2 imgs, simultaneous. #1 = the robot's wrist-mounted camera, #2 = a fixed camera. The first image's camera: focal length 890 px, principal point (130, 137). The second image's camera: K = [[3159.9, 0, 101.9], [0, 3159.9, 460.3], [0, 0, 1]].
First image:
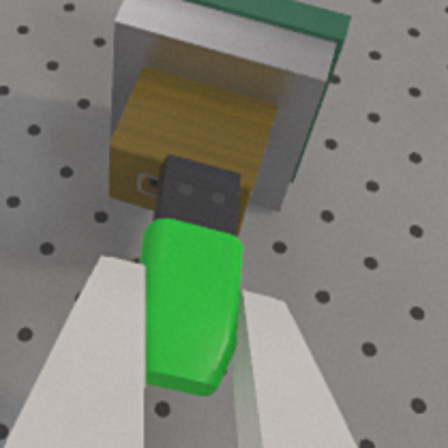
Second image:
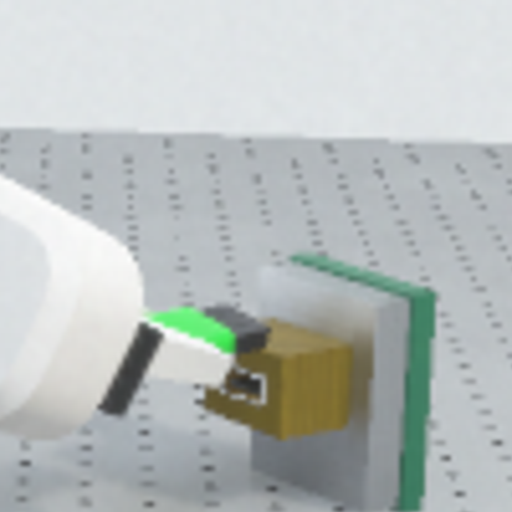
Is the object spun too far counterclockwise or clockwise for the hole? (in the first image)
Clockwise
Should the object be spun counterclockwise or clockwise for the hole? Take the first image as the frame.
Counterclockwise
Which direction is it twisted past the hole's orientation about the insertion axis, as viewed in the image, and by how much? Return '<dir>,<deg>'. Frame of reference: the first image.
clockwise,13
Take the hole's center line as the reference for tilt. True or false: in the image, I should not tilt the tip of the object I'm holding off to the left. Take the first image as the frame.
True
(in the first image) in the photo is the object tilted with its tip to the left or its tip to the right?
left
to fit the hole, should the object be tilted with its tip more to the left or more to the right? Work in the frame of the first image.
right
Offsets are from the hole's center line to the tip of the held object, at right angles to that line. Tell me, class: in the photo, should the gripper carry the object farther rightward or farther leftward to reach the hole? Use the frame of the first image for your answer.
It should carry it farther leftward.
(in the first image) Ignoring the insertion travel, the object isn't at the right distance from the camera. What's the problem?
It's too close to the camera.
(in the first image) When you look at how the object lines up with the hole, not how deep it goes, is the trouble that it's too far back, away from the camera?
No
